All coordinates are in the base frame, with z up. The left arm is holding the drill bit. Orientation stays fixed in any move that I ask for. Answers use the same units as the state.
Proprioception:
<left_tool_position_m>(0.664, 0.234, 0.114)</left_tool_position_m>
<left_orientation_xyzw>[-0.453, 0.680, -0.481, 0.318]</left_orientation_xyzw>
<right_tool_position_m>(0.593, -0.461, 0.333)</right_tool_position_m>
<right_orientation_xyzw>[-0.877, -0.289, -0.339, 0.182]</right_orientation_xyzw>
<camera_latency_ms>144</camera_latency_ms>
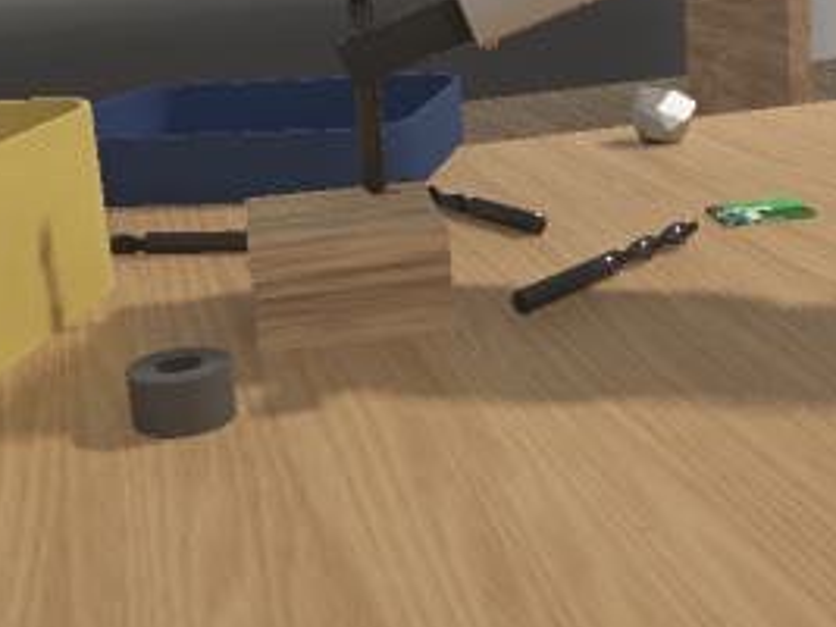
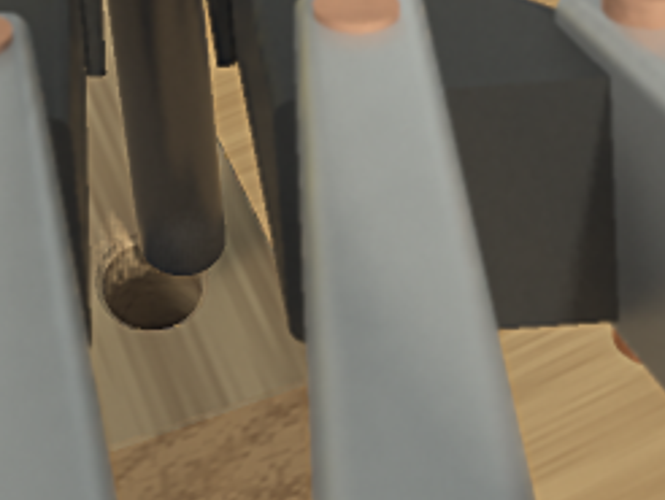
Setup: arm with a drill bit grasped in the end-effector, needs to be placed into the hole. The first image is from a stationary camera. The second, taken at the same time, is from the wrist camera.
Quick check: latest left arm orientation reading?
[-0.453, 0.680, -0.481, 0.318]
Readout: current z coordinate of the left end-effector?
0.114 m
